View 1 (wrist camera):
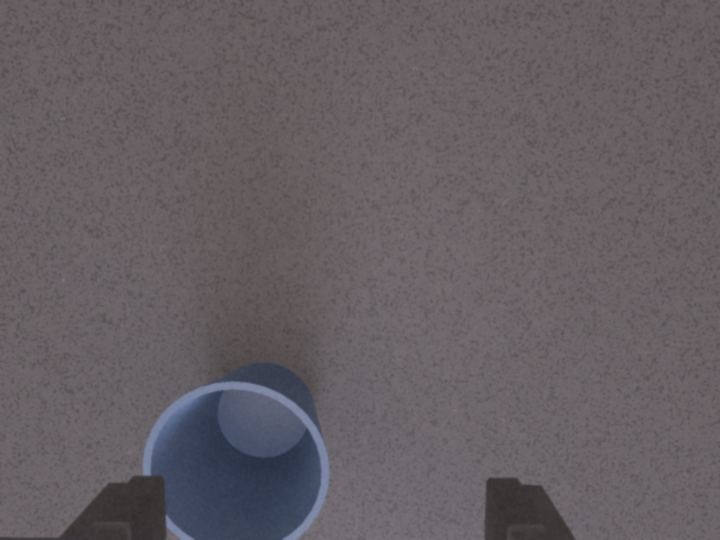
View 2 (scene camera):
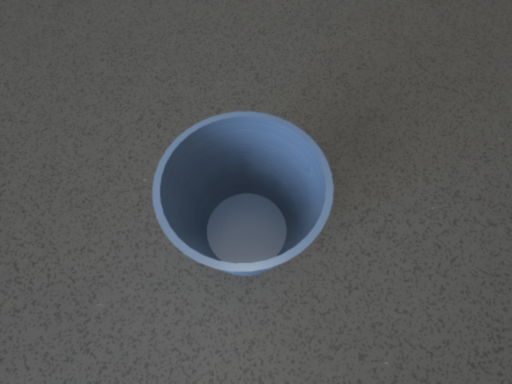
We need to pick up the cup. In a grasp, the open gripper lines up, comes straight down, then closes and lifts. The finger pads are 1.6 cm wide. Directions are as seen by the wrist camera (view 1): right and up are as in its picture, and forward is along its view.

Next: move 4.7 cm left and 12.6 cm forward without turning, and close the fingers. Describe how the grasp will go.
It's held firmly, and lifts cleanly.

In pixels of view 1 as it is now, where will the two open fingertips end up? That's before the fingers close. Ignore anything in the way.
(163, 396) and (334, 397)

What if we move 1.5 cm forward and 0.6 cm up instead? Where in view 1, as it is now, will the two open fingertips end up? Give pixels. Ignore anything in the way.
(184, 463) and (472, 465)

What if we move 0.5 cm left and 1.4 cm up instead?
(148, 455) and (466, 457)

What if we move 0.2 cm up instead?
(166, 500) and (484, 502)
